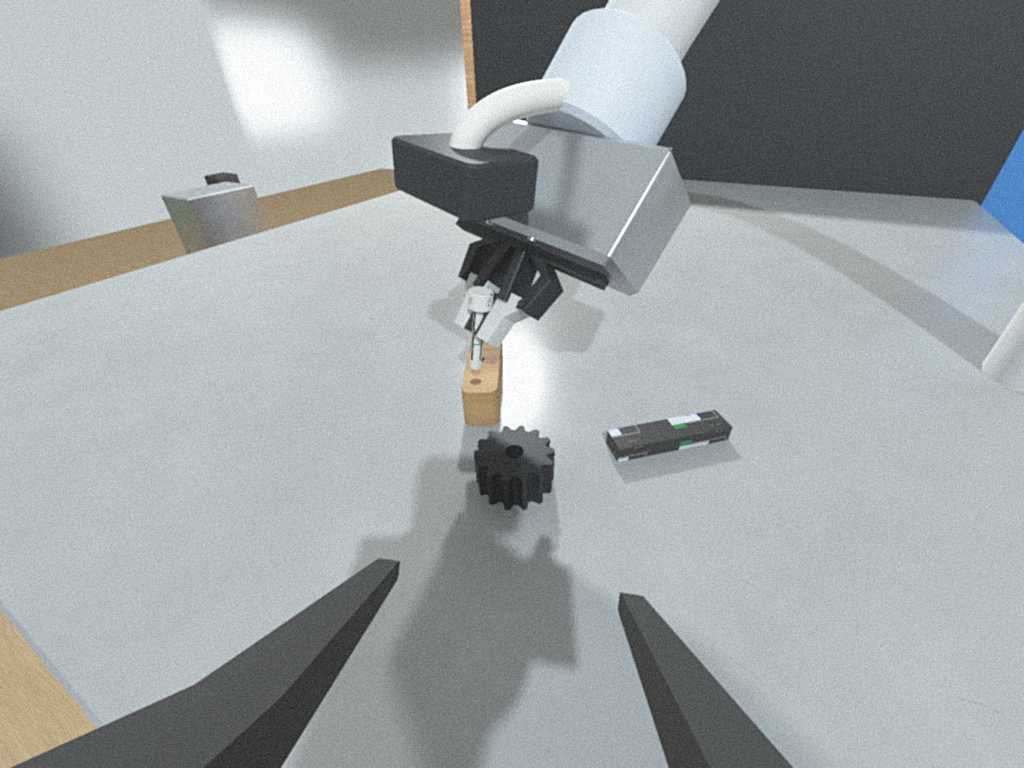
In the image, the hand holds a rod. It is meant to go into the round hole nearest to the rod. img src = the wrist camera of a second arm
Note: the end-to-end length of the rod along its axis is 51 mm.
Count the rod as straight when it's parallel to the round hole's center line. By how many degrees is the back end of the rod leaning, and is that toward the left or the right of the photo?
7.6°, toward the right.
